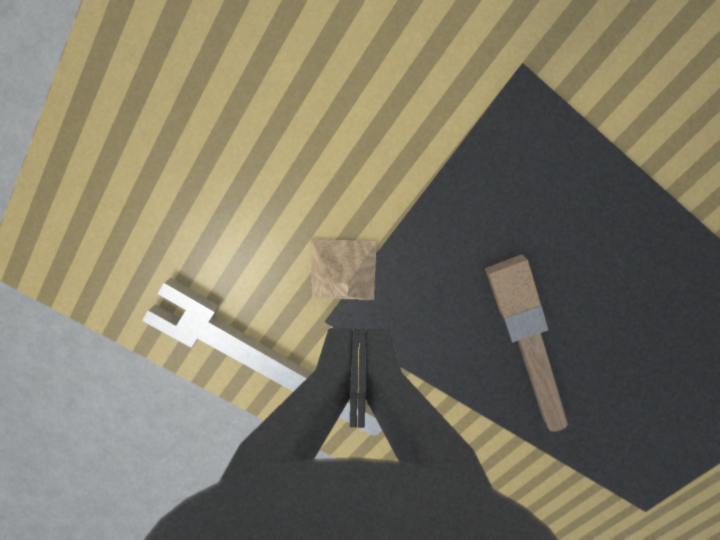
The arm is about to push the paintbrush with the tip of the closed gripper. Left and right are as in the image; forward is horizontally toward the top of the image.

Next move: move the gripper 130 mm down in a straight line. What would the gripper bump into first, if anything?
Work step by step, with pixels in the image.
Path of the gripper's tip: [359, 344] to [361, 237]
Height above the table: 172 mm to 42 mm
Nothing is in the way.
Answer: Nothing
